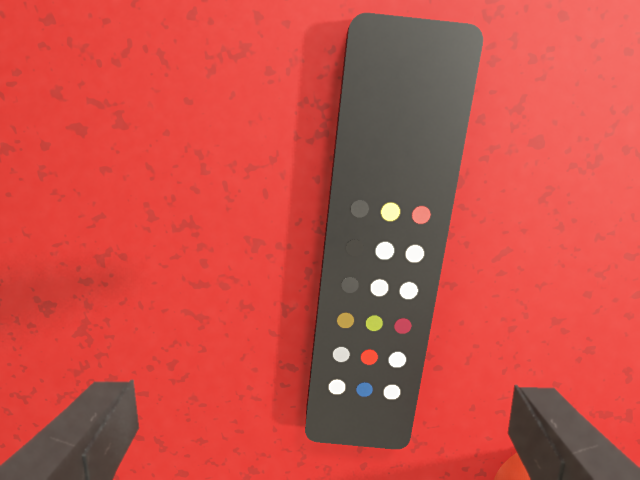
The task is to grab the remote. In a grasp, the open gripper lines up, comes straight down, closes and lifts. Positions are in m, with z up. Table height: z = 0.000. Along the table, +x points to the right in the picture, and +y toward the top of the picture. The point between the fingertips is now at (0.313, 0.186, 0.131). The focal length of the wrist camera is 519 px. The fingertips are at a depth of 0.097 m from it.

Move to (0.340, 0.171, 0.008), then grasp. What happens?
It's held firmly, and lifts cleanly.

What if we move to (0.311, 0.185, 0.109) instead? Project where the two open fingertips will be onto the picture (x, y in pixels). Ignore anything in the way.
(159, 348) and (464, 352)

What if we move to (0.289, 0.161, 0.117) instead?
(64, 463) and (370, 468)

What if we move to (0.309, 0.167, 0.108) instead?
(159, 415) and (449, 419)
